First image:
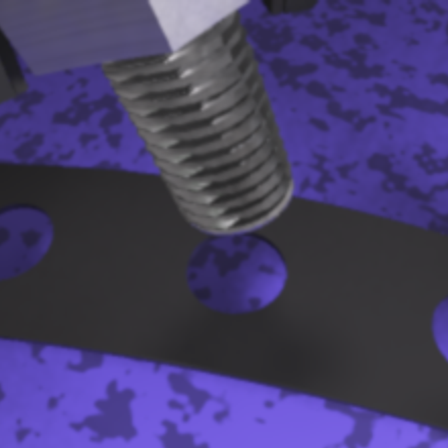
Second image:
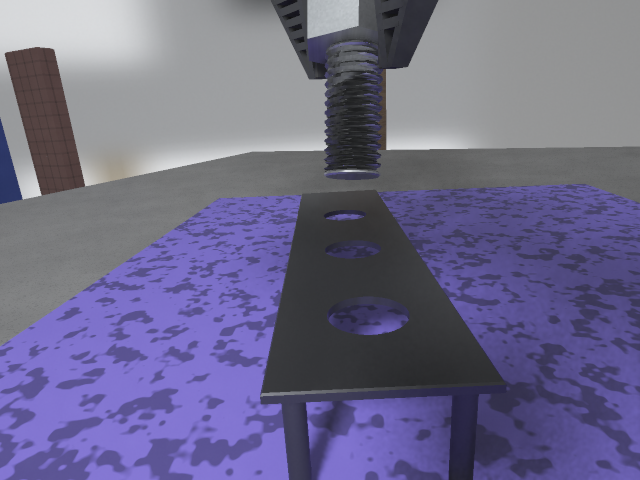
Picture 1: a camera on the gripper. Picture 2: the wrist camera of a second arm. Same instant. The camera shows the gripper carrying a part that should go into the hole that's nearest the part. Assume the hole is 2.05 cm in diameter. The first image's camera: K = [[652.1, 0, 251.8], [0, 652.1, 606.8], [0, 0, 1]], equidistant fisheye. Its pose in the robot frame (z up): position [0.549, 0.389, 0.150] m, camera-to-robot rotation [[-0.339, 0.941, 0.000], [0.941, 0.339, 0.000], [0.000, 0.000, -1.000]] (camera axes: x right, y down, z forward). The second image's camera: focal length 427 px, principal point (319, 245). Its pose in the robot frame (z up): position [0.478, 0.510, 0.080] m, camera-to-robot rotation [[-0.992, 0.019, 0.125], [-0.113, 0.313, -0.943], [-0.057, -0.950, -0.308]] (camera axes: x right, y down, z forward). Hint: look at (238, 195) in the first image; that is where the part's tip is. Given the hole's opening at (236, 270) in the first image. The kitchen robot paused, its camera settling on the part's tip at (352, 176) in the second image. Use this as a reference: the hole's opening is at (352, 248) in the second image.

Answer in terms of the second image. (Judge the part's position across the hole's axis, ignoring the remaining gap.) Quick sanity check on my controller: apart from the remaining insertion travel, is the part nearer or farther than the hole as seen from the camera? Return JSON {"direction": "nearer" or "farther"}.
{"direction": "nearer"}
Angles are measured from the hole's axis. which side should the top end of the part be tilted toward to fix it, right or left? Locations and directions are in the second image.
left
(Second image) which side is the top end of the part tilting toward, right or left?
right
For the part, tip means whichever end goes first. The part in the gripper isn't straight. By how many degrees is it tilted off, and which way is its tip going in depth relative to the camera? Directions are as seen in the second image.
15.8°, tip toward the camera
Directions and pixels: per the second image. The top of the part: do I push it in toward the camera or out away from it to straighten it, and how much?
In toward the camera, 15.8 degrees
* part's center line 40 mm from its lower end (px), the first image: (153, 7)
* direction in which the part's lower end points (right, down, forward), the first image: [0.25, 0.13, 0.96]
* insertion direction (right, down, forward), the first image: [0.00, 0.00, 1.00]
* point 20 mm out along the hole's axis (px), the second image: (350, 194)
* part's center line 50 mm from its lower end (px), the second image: (354, 28)
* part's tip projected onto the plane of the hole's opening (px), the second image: (354, 249)
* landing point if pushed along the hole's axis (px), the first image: (240, 268)
